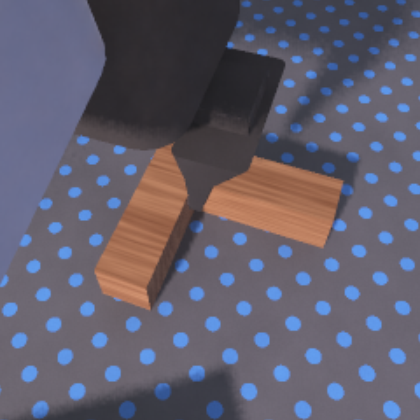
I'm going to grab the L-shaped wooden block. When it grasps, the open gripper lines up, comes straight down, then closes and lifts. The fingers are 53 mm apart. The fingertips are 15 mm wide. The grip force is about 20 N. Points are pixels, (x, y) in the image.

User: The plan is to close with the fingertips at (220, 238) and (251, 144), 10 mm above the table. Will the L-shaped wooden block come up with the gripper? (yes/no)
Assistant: yes
